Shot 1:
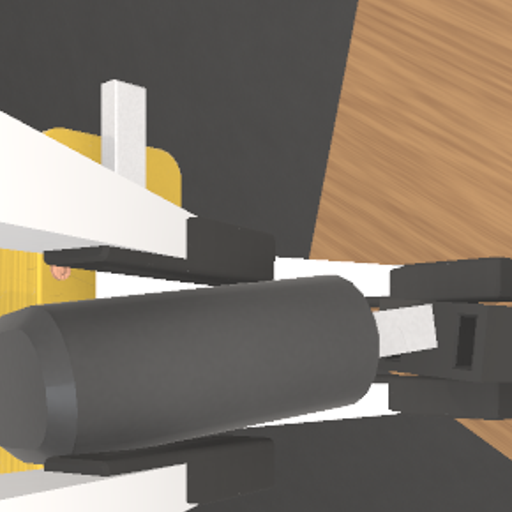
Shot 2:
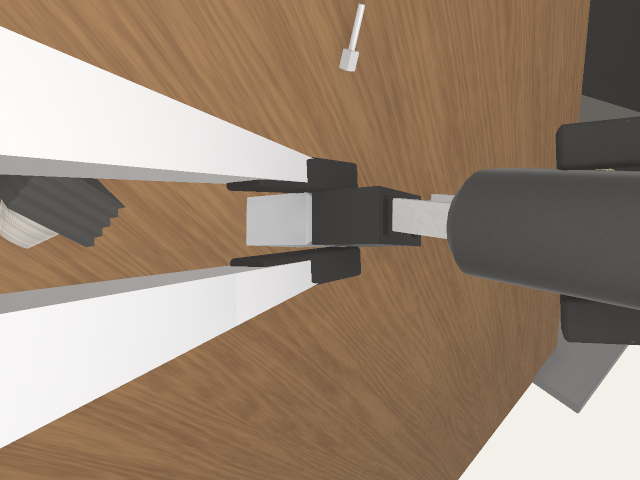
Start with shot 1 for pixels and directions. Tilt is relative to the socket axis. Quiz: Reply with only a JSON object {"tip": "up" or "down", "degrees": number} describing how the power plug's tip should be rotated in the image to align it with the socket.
{"tip": "down", "degrees": 8}

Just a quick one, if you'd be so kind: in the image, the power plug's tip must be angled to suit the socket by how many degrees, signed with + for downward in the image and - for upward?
+8°

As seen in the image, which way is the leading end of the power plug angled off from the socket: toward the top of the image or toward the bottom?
top

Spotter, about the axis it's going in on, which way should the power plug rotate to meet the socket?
Clockwise

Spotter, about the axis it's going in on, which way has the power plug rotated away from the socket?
Counterclockwise

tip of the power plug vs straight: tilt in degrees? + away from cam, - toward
-10°

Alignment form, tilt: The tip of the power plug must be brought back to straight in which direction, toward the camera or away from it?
The tip must be brought back 10° away from the camera.

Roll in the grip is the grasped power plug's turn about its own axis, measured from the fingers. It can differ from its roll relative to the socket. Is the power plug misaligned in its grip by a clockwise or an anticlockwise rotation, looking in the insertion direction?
Anticlockwise

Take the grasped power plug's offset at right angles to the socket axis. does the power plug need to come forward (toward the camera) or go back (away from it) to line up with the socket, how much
forward, 2 mm

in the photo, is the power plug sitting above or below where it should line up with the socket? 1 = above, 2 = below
1

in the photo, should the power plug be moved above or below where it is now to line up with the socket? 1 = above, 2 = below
2
